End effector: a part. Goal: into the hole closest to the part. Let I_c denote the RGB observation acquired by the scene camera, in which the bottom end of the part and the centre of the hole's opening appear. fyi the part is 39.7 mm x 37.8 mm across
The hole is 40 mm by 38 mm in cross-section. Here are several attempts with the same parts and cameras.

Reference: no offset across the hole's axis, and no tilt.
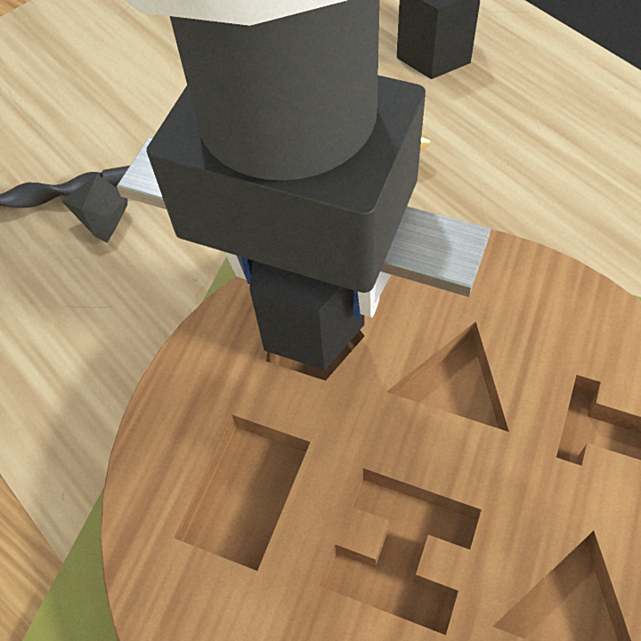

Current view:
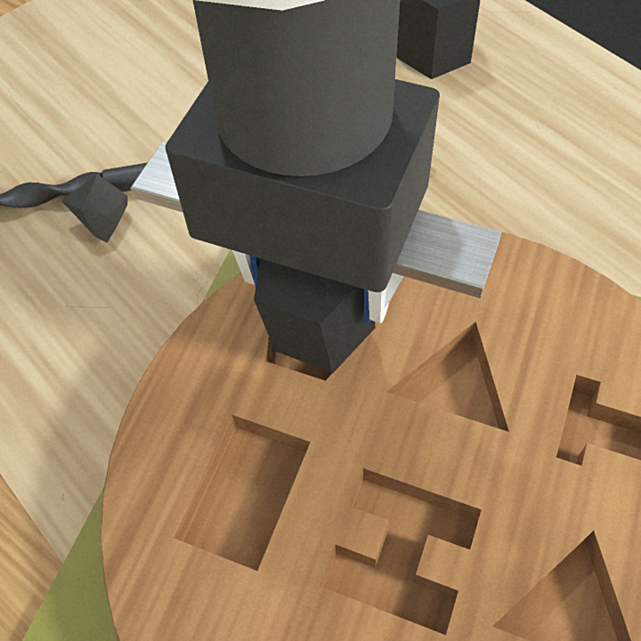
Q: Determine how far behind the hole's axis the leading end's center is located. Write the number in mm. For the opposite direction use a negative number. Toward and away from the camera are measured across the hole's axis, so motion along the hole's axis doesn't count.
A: +0.4

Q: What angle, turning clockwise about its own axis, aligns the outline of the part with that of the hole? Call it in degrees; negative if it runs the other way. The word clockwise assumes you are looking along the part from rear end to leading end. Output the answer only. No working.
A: -4

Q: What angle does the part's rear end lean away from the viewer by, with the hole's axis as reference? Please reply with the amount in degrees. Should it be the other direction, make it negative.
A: -4

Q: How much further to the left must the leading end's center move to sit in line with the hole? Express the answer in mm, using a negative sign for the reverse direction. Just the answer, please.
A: +4.4

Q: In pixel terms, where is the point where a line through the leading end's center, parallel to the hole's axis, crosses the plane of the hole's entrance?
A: [322, 332]

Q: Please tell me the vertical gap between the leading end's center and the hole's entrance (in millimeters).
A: 6.3 mm

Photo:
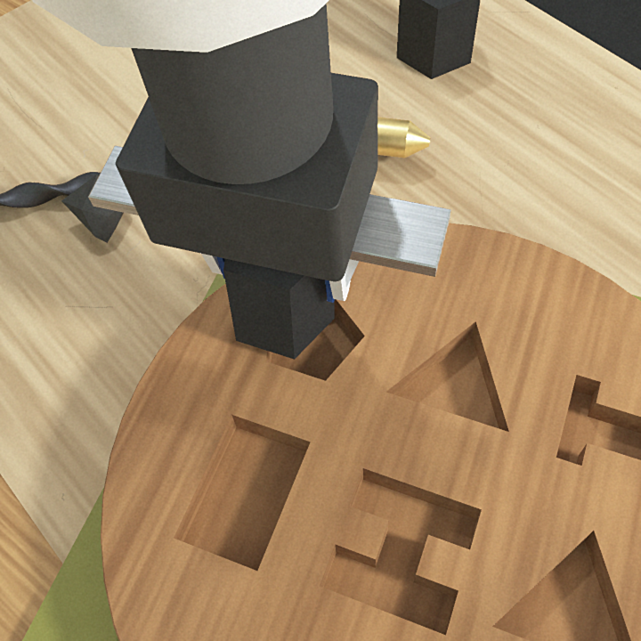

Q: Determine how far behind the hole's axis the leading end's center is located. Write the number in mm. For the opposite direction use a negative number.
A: +8.5

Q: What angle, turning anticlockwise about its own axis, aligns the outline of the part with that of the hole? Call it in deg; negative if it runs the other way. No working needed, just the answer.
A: 0

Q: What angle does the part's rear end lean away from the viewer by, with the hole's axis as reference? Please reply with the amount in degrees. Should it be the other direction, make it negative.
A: +5

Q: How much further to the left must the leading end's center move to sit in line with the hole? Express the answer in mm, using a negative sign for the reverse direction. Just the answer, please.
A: -10.6

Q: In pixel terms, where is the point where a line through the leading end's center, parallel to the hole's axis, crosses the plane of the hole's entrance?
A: [282, 320]

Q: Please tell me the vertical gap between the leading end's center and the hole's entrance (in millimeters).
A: 2.8 mm

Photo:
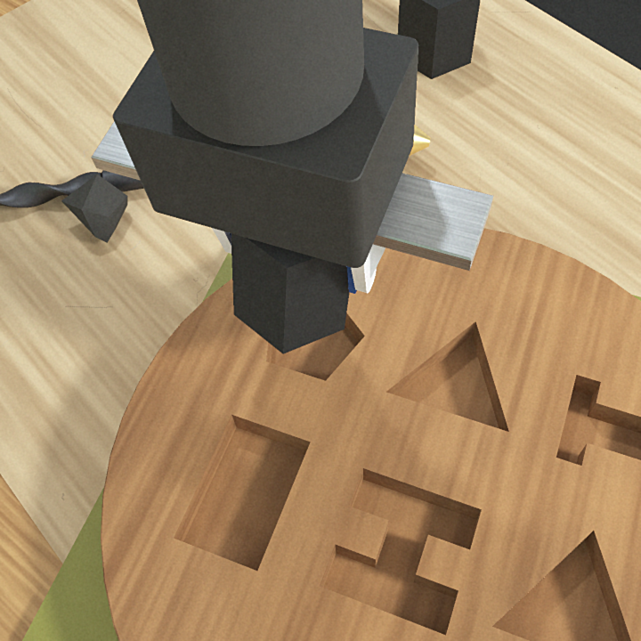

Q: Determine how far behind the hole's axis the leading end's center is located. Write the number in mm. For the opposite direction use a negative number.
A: -3.5

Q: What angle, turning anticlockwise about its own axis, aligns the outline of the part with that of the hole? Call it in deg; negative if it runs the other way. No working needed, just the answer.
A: +22

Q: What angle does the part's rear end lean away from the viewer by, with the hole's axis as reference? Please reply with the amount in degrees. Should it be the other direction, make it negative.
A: +8

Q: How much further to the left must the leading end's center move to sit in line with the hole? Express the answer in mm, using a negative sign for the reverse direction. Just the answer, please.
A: -6.2

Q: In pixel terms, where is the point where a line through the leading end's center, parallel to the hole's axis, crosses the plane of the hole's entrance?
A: [297, 344]

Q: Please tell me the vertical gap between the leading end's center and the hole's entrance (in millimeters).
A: 27.7 mm
